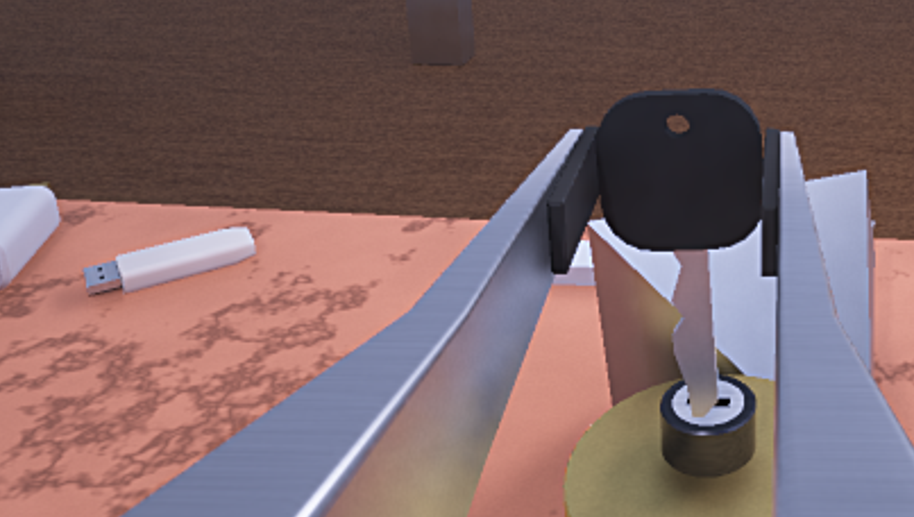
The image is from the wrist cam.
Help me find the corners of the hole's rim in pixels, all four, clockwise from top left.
(688, 395), (730, 398), (728, 407), (686, 405)
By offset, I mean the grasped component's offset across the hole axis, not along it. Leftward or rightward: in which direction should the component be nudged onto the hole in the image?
Rightward
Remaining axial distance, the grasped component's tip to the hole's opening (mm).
3.0 mm
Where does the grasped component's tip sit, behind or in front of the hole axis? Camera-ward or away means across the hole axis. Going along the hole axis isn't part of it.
in front
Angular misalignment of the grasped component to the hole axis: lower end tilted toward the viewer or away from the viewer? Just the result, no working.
toward
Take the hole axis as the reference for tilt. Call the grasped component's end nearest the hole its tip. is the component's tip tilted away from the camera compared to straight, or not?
no
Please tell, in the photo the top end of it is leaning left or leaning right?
left
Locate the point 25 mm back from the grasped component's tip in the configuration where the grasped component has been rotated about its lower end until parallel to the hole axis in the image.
(697, 288)
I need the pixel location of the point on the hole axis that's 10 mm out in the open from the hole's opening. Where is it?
(708, 354)
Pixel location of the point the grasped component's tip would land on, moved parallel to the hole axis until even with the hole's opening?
(699, 427)
